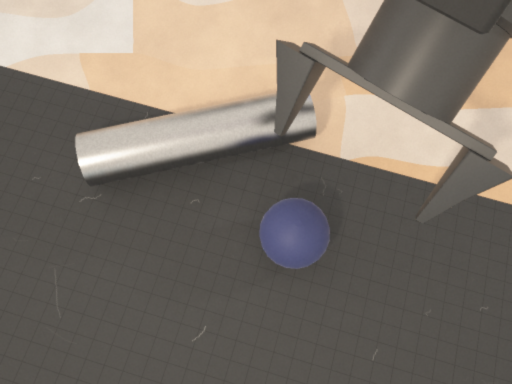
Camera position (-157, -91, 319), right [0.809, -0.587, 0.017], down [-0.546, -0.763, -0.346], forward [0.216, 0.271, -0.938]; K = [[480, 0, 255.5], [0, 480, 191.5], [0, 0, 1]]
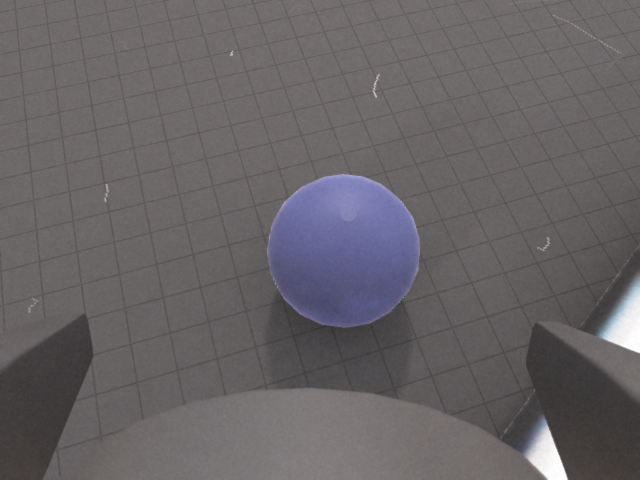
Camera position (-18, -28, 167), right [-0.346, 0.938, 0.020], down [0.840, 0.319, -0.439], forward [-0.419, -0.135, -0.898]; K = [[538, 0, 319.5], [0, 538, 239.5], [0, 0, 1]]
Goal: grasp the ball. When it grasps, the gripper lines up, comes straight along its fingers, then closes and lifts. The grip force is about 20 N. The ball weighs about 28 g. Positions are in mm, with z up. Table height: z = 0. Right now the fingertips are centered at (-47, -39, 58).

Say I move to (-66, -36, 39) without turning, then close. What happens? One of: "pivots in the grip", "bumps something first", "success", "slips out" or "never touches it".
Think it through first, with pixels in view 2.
Open fingertips: (163, 291) and (523, 298)
Their height above the table: 39 mm
Way in: clear.
Between the pads: nothing. They close 4 mm short of it.
Answer: never touches it

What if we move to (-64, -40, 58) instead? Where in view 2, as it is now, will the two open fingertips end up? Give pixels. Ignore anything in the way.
(126, 263) and (538, 272)

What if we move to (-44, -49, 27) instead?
(91, 364) and (443, 370)

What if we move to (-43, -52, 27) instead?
(78, 365) and (429, 372)

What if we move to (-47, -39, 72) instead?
(62, 312) and (557, 322)

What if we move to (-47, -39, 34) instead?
(126, 362) and (493, 368)
